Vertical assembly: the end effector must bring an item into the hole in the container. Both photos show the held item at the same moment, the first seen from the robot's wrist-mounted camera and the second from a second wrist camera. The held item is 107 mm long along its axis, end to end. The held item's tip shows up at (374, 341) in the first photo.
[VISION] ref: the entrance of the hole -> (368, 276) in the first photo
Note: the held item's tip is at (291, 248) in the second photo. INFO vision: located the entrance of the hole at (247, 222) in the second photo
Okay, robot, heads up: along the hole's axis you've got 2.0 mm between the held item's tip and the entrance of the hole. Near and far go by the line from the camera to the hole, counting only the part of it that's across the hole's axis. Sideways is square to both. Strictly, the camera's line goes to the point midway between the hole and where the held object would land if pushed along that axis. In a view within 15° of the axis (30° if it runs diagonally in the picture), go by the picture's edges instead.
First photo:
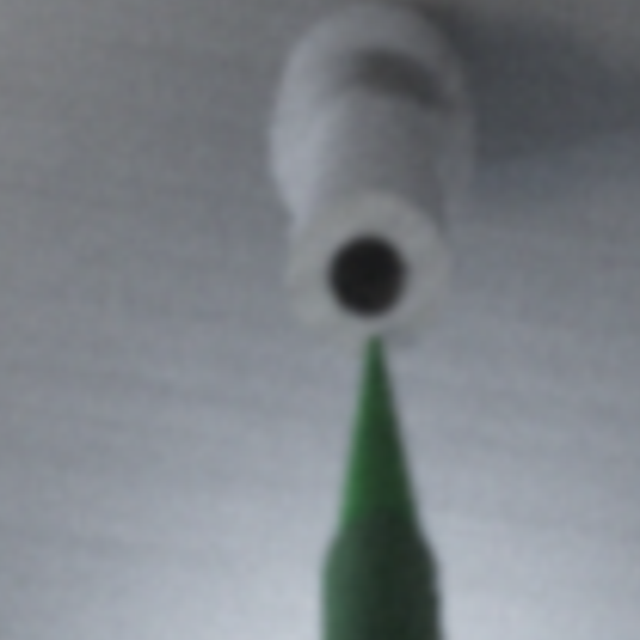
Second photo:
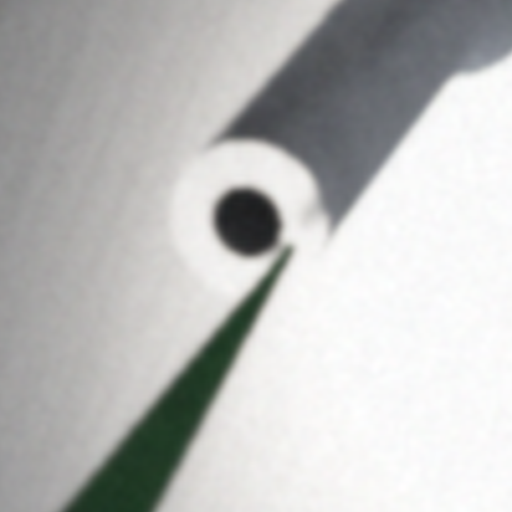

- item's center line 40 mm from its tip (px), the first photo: (379, 547)
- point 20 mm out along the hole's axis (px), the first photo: (365, 346)
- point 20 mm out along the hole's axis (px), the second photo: (146, 346)
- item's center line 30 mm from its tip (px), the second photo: (154, 449)
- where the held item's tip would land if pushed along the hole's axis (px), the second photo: (300, 236)
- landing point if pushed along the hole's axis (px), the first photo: (374, 334)

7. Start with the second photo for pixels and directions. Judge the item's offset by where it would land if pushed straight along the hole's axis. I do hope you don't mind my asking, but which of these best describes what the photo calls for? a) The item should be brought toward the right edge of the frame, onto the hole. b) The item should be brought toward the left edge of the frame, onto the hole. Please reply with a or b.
b

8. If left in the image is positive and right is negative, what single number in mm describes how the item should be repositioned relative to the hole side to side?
+3.7 mm

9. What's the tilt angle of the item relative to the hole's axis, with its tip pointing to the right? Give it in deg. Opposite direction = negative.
-2

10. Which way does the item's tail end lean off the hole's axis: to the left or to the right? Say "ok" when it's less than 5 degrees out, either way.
ok

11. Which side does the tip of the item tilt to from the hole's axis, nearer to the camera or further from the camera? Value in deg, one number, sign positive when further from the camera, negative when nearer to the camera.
1

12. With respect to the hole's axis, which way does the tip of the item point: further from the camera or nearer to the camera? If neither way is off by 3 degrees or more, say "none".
none
